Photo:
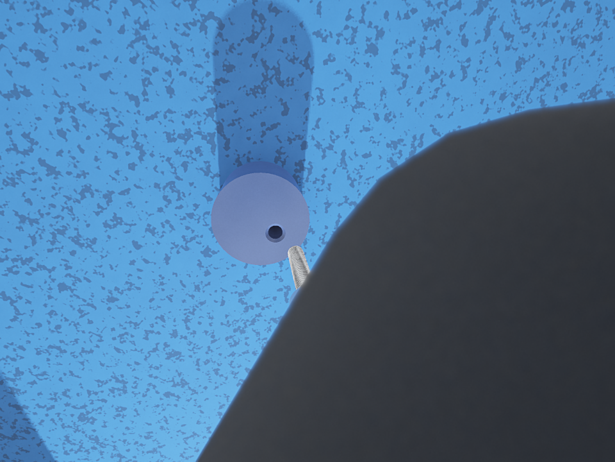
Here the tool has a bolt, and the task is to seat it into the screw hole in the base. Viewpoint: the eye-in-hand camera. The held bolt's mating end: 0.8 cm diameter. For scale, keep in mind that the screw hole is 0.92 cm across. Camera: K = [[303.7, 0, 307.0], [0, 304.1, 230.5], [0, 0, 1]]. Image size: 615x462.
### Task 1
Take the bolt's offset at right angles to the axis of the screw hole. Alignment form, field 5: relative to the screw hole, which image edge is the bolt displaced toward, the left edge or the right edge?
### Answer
Right edge
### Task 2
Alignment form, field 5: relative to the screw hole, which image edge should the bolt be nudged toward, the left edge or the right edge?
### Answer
Left edge
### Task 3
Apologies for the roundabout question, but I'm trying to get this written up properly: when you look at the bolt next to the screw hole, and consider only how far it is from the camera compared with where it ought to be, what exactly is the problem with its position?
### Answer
It's too close to the camera
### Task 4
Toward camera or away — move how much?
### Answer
4.0 mm away from the camera.
